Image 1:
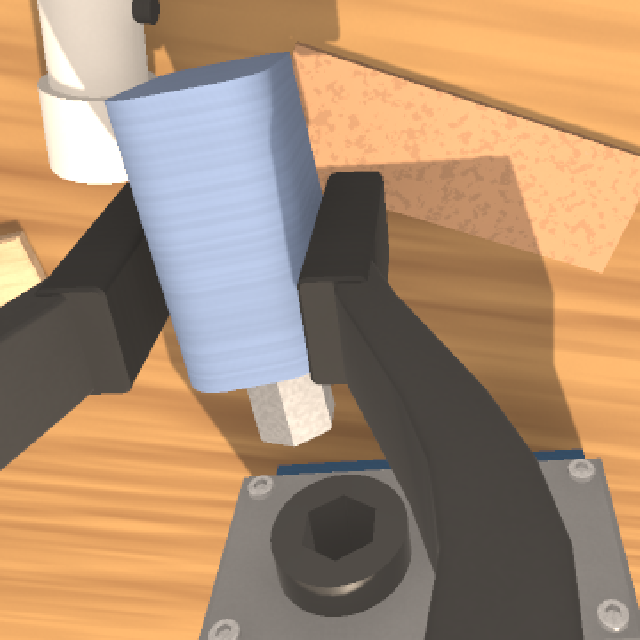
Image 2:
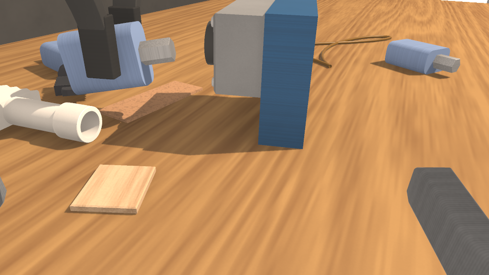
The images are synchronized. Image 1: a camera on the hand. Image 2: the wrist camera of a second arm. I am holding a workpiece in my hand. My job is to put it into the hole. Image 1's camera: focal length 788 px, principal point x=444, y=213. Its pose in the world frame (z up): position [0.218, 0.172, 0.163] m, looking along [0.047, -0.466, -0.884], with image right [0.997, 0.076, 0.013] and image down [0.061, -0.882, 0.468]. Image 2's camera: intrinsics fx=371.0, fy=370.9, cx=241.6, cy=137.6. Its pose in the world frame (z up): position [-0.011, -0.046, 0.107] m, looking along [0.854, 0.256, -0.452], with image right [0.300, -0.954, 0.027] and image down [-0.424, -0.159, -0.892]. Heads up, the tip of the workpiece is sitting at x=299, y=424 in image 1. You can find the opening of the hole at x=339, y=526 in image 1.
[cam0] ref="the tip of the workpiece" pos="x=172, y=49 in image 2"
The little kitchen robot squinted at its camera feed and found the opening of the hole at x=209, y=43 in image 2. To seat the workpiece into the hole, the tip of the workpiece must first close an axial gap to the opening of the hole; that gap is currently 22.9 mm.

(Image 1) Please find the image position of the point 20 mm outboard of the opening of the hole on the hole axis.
x=326, y=451
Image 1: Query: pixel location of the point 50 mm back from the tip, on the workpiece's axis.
x=232, y=172
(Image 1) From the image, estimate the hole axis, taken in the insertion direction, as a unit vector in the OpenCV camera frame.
[0.06, 0.88, 0.47]
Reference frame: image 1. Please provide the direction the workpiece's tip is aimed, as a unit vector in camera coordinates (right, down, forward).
[0.17, 0.94, 0.30]
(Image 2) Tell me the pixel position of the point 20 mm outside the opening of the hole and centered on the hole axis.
x=179, y=40
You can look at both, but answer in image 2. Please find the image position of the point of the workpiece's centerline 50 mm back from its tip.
x=98, y=60
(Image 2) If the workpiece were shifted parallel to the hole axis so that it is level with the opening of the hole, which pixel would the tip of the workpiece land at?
x=207, y=51
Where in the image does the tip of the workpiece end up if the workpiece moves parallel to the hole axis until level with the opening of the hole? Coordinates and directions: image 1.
x=316, y=510
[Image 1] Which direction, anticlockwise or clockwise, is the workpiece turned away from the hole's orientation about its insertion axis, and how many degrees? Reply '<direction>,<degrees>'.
anticlockwise,3.7
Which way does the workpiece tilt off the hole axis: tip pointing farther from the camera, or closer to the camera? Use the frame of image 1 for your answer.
closer
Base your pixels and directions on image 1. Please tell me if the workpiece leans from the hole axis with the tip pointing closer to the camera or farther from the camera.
closer
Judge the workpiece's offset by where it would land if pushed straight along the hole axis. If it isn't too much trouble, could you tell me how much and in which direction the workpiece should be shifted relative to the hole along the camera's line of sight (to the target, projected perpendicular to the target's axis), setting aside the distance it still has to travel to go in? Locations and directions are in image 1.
5.6 mm toward the camera
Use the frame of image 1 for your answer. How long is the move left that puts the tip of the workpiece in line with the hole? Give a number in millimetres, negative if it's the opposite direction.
-3.9
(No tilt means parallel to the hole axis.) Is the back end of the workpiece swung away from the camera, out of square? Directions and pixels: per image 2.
No
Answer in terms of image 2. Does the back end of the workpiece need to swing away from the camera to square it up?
Yes
